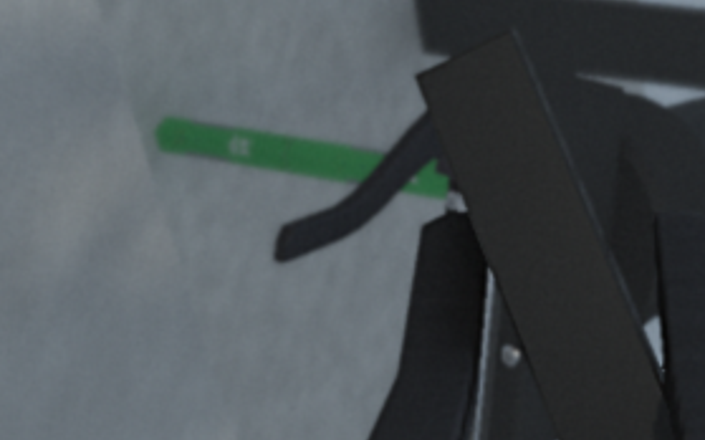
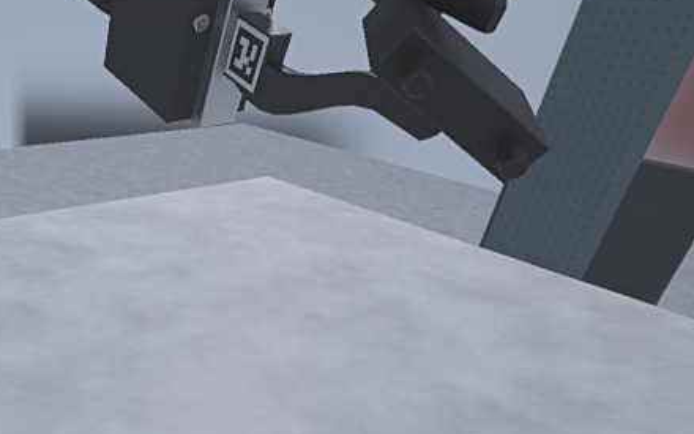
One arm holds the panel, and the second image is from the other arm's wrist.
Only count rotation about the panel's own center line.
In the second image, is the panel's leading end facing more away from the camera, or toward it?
Toward
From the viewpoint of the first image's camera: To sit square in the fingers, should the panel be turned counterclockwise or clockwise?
Clockwise
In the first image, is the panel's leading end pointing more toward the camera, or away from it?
Away
